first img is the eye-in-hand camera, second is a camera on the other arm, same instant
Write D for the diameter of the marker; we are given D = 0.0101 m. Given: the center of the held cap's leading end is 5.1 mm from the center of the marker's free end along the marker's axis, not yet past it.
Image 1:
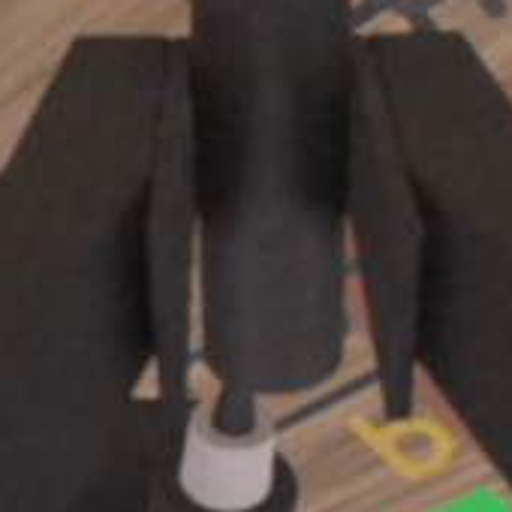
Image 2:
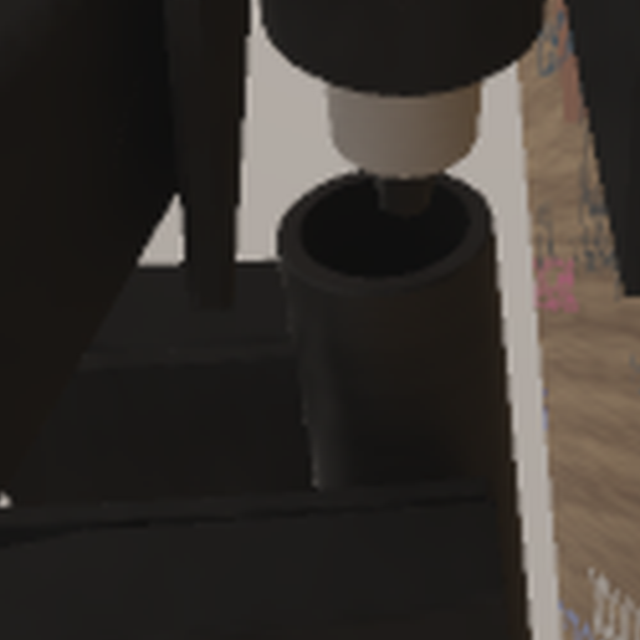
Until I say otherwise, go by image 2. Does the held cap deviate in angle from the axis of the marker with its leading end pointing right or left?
left
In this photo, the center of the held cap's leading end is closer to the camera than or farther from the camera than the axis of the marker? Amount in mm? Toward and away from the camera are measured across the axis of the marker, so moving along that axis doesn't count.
farther, 3 mm
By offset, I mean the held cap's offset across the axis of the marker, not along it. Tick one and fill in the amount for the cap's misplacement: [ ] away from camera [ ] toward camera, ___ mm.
Away from camera, 3 mm
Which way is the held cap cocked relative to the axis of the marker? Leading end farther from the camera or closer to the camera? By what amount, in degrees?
farther, 7.0°
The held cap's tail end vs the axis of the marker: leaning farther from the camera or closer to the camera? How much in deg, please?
closer, 7.0°
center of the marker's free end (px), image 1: (238, 380)
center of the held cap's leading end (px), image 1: (273, 354)
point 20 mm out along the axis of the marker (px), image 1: (259, 226)
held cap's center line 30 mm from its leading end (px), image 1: (270, 85)
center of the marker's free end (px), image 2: (405, 200)
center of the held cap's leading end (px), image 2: (384, 225)
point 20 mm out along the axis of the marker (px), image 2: (408, 408)
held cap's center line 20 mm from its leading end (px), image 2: (412, 446)
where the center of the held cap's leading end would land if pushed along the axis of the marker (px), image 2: (383, 168)
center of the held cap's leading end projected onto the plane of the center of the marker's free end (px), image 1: (267, 391)
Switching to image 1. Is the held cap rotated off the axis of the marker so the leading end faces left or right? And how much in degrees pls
right, 7.5°
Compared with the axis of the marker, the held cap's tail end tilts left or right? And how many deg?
left, 7.5°
